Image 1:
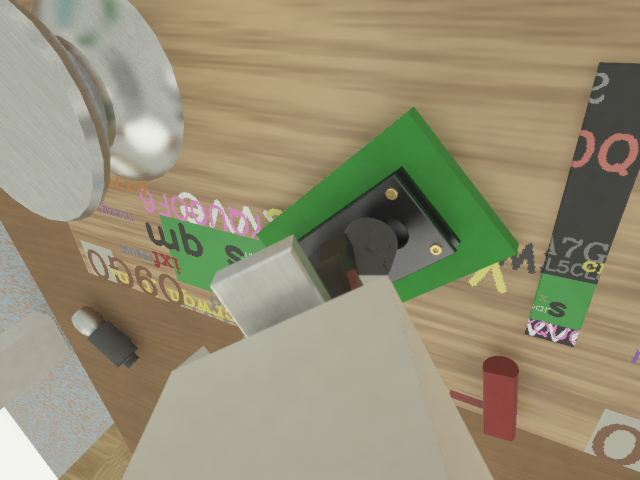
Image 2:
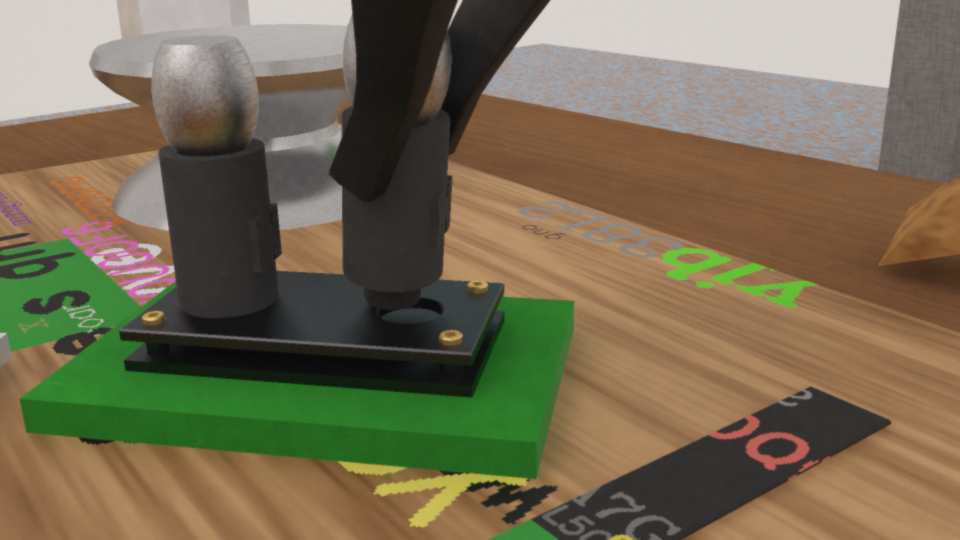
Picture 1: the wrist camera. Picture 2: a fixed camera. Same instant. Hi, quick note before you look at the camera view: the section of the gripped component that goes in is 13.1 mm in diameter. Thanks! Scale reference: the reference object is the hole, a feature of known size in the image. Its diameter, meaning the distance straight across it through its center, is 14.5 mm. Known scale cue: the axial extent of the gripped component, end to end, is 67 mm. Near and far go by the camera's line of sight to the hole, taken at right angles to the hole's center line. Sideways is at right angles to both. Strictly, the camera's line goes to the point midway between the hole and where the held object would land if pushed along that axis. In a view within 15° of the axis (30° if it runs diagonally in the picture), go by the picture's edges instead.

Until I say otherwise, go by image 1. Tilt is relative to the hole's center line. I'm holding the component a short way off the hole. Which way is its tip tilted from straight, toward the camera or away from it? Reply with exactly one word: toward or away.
away
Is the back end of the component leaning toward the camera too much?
Yes
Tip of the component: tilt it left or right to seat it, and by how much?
Right by 6.9°
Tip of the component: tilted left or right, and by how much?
Left by 6.9°
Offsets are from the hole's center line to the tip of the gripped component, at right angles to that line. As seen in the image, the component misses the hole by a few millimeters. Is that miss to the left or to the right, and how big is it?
To the left, 6.2 mm
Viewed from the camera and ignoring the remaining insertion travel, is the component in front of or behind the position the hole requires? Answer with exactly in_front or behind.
behind
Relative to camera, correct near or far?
Near
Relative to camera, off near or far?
Far
